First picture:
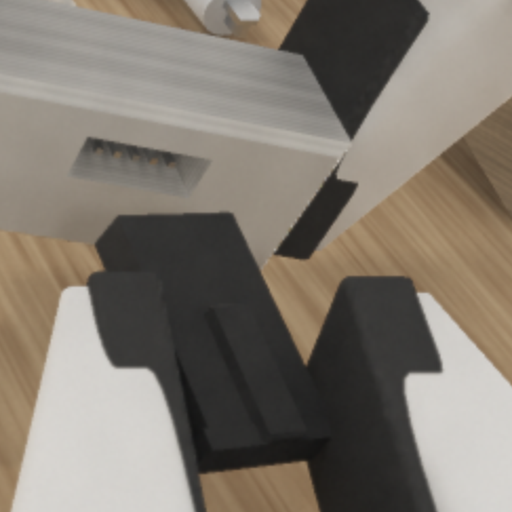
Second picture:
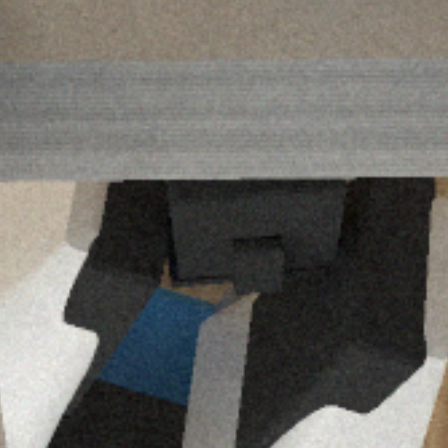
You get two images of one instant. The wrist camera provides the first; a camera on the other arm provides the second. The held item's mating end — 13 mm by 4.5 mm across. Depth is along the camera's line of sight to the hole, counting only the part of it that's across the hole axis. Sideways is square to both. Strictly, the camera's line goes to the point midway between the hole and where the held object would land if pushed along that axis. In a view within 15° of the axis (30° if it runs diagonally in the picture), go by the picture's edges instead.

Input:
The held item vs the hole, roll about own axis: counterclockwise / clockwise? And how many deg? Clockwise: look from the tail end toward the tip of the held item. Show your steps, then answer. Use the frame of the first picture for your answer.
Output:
Across its tip, its midline runs from [104, 227] to [218, 223]
Matched to the hole, that would run from [104, 227] to [218, 224]
So it's rolled about 0°
=> 0°

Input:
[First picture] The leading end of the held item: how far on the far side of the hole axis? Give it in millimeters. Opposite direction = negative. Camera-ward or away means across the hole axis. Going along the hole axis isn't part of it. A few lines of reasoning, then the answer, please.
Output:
The first picture: tip at [162, 225], hole at [139, 168]
The second picture: tip at [253, 167], hole at [279, 104]
Let g be the gap along the axis, d the offset away from the first picture's camera, and s the offset to the right in the first picture
s ≈ 0.1 mm
In the first picture it looks 5.8 mm out along the axis: 0.69 g + 0.72 d = 5.8
In the second picture it looks 5.1 mm out along the axis: 0.58 g - 0.79 d + 0.18 s = 5.1
Solving: g = 8.6 mm, d = -0.1 mm
=> -0.1

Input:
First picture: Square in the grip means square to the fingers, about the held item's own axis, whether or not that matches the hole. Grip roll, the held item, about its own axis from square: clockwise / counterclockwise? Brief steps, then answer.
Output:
Across its tip, its midline runs from [104, 227] to [218, 223]
Square in the fingers, that would run from [96, 240] to [227, 210]
So it's rolled about 19° clockwise
=> Clockwise

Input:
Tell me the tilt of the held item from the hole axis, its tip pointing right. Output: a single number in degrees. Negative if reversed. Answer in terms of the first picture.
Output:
-3

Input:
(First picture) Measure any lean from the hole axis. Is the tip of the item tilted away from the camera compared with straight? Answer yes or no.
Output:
no

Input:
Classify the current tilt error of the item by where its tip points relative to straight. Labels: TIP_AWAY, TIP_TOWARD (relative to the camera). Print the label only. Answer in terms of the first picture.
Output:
TIP_TOWARD
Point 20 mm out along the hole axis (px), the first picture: [196, 315]
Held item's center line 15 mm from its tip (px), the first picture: [224, 365]
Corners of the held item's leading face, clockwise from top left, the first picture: [116, 213], [231, 210], [205, 237], [92, 241]
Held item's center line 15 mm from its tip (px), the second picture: [252, 223]
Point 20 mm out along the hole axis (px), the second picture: [223, 237]
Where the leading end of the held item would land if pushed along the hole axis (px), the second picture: [278, 106]
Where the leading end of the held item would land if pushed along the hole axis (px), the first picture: [139, 166]
